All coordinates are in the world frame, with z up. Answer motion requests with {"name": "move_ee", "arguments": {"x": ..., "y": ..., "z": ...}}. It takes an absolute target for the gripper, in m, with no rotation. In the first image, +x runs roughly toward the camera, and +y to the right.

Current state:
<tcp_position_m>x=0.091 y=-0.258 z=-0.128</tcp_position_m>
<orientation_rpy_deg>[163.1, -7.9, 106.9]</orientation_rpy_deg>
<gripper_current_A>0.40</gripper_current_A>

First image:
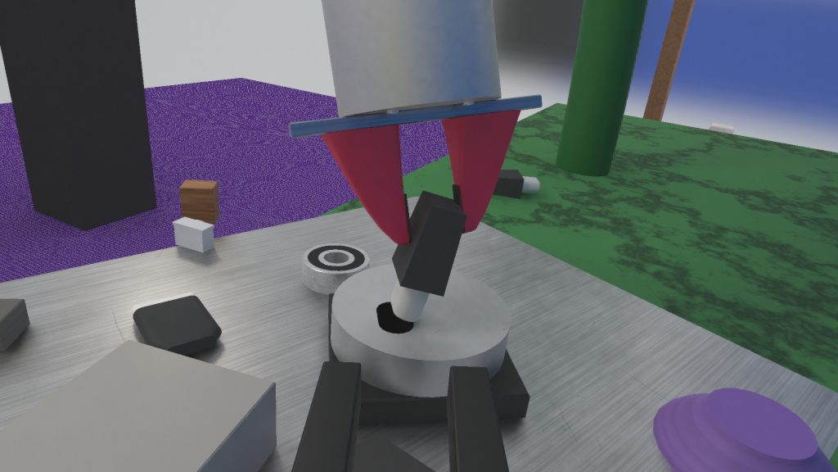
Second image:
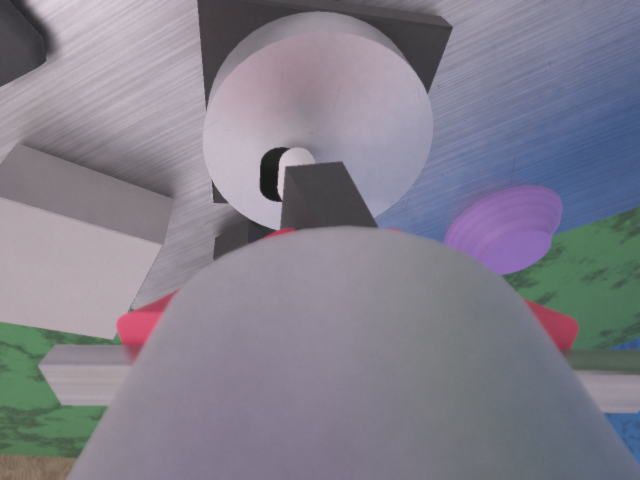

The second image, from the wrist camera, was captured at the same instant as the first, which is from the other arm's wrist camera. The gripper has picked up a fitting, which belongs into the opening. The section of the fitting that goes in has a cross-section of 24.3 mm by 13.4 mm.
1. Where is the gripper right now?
x=0.091 y=-0.258 z=-0.128

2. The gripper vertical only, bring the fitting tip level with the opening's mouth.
{"name": "move_ee", "arguments": {"x": 0.091, "y": -0.258, "z": -0.130}}

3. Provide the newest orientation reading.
[163.1, -7.9, 106.9]
